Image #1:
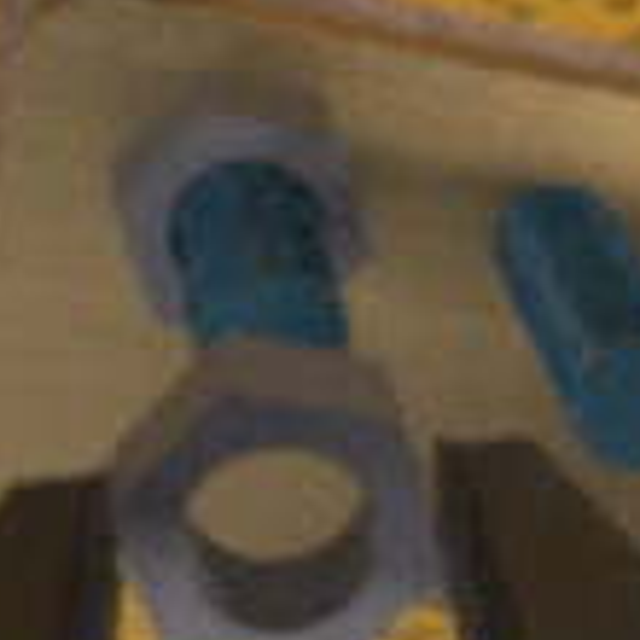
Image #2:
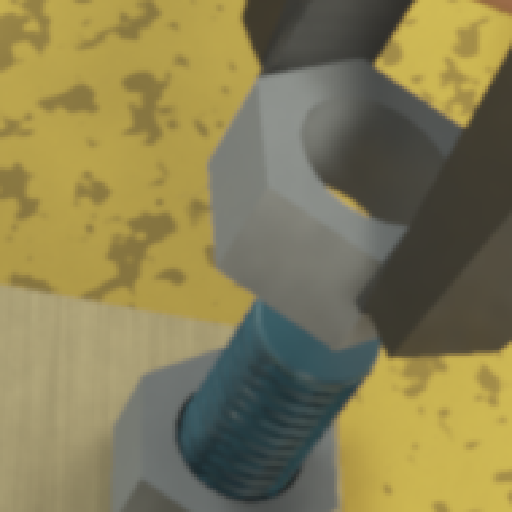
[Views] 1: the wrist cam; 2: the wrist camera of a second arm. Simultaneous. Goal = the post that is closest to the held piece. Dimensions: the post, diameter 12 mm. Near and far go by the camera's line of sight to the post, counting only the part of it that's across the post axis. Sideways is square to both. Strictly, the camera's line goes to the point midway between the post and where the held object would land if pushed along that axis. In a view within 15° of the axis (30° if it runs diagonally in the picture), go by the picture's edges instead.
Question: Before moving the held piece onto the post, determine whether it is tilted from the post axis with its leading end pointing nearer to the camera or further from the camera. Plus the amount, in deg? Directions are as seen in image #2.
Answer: Nearer, 7°
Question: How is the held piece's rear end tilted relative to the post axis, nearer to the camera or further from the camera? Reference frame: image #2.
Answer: Further
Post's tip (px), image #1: x=273, y=347
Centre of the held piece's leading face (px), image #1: x=273, y=473
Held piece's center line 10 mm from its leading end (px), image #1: x=279, y=541
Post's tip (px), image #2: x=320, y=324
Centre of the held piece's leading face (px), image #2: x=320, y=242
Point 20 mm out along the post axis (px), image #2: x=415, y=188
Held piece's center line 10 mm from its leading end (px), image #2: x=376, y=161
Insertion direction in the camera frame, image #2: [-0.32, 0.52, 0.79]
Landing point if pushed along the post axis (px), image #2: x=274, y=314
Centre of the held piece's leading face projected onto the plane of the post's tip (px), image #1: x=257, y=397
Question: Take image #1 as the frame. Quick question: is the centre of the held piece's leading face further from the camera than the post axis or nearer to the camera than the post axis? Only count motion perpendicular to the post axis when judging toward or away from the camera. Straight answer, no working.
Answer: Further
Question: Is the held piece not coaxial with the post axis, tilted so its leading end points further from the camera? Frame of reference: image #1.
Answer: Yes
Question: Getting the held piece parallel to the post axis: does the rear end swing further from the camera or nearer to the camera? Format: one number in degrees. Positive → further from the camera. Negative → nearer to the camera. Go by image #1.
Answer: 6
